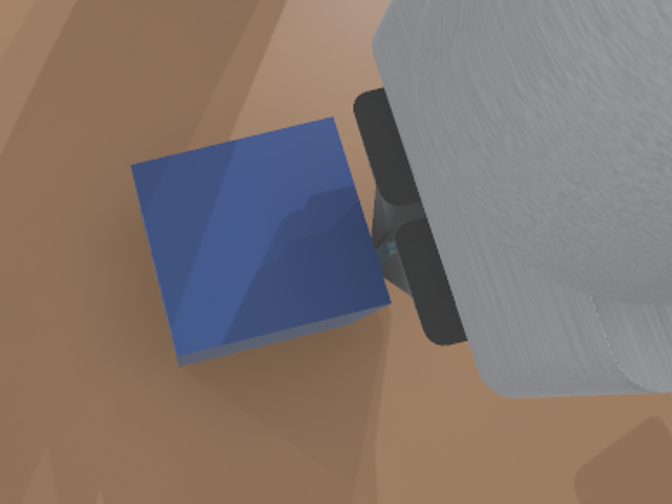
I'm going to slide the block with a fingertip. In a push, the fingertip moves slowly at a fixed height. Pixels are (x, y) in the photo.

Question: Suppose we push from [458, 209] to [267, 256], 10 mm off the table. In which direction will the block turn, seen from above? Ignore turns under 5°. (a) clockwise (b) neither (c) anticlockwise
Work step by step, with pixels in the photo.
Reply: In the photo, it goes mostly left.
The center of mass is at [249, 251]. Projected to the push's height, it's at [245, 261].
The push's line passes through the center of mass.
Pushing left, through the center of mass, slides it with almost no turn.
Answer: b
